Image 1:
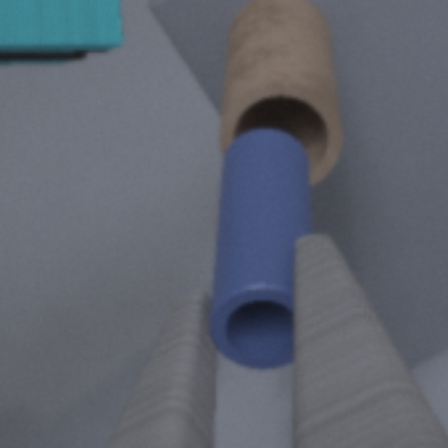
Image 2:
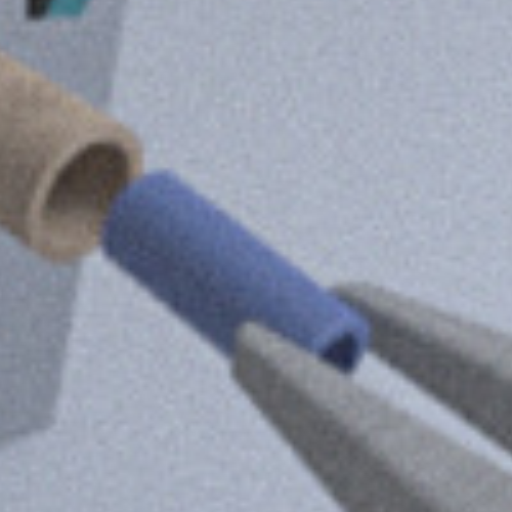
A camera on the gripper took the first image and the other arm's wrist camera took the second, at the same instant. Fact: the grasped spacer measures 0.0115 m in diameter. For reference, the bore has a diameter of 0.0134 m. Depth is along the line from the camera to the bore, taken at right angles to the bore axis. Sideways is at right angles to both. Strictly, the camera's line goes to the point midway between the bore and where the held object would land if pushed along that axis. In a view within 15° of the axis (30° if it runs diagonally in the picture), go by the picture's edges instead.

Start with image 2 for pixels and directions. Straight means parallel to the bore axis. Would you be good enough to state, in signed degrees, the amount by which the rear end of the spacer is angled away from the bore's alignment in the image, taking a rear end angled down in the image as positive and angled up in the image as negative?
+4°
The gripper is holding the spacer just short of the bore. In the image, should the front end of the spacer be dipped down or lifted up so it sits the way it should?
down
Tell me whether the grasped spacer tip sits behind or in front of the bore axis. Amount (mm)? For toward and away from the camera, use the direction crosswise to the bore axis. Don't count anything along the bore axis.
In front, 2.2 mm
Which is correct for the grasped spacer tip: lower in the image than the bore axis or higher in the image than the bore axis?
Higher
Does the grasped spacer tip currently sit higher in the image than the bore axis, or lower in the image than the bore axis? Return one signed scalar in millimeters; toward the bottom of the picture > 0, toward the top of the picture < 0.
-1.2
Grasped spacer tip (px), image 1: [265, 166]
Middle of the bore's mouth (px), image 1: [280, 138]
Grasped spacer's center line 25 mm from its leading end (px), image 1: [263, 308]
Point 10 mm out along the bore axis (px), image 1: [281, 179]
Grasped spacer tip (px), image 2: [142, 217]
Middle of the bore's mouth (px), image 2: [87, 194]
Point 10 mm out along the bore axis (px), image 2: [150, 236]
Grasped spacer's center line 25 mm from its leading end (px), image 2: [307, 350]
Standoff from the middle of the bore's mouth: 9.3 mm
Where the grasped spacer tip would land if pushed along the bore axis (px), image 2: [83, 178]
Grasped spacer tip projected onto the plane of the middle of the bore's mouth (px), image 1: [266, 129]
